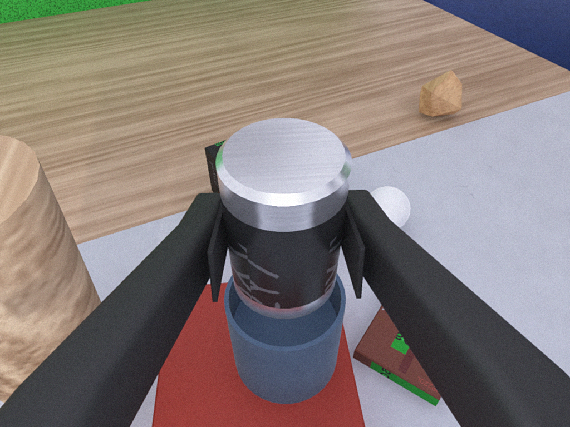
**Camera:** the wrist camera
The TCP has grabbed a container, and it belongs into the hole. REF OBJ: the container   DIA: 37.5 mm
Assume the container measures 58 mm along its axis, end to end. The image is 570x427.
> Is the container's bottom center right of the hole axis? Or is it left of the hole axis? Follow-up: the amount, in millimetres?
left, 0.1 mm

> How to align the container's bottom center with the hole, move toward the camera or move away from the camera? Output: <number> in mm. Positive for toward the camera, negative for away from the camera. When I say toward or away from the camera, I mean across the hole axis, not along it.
+3.5
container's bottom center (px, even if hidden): [284, 276]
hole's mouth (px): [284, 294]
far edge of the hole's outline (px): [284, 251]
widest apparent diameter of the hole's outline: 112 px
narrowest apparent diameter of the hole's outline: 94 px
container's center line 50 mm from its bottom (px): [283, 173]
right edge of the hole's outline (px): [340, 293]
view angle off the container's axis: 36 degrees
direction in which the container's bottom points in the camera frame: [0.00, 0.70, 0.72]
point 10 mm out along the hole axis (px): [284, 278]
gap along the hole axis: 6.5 mm
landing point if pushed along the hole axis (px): [284, 287]
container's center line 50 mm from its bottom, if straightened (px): [282, 171]
